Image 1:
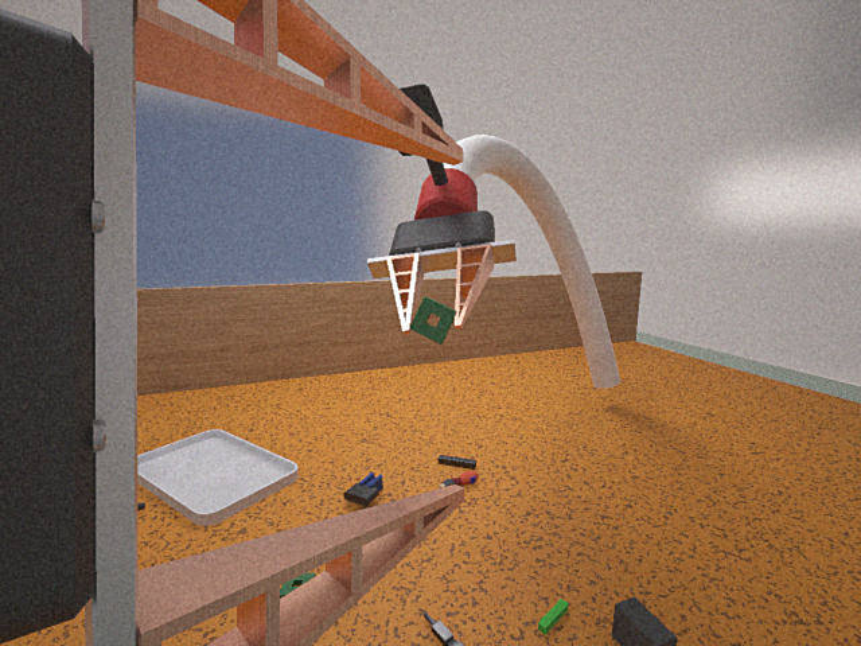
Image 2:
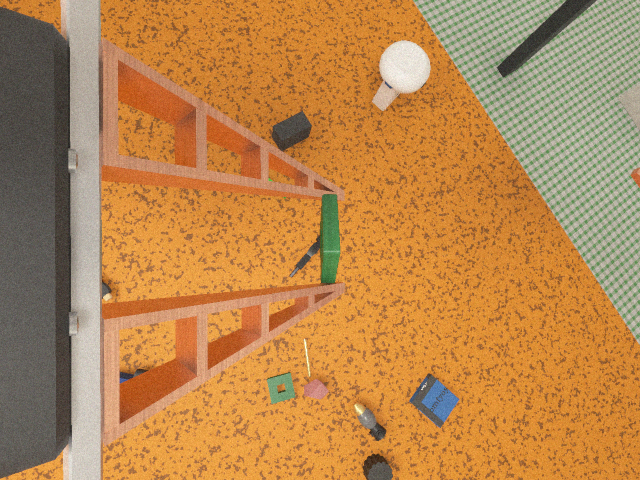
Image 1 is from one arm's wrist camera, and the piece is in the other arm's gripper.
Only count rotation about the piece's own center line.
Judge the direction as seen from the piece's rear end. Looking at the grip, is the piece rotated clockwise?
no
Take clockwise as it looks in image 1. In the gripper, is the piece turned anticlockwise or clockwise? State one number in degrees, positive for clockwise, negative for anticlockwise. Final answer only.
32
